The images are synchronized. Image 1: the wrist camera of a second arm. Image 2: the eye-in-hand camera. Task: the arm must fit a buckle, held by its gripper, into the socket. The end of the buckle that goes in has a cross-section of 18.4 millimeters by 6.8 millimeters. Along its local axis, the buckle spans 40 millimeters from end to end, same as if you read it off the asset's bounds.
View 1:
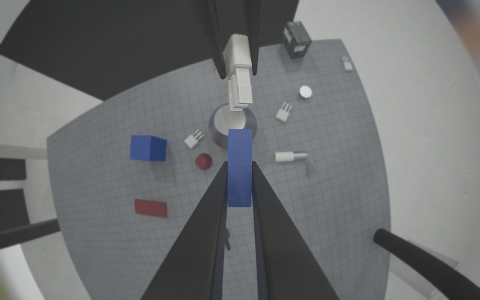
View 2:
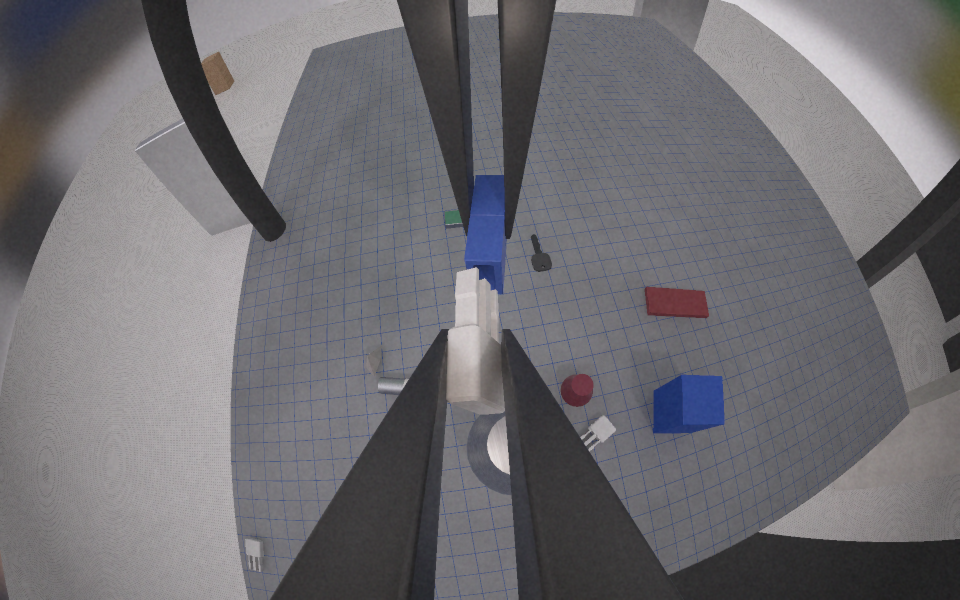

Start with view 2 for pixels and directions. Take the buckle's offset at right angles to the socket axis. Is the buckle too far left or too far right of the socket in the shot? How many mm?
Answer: Left, 2.2 mm
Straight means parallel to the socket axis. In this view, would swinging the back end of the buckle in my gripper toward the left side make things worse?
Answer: No
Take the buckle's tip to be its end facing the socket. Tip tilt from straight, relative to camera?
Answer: 2° away from the camera.
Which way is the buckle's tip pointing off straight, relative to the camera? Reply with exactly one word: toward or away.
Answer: away
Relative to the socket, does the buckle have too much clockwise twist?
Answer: No.
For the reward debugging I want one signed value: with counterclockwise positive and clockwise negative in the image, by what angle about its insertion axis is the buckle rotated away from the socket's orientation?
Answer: 20°
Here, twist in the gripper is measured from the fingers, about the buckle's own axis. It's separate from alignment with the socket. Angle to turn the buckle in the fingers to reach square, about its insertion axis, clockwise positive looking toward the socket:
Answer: +25°
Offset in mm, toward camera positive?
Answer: 15.8 mm
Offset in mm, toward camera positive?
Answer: 15.8 mm
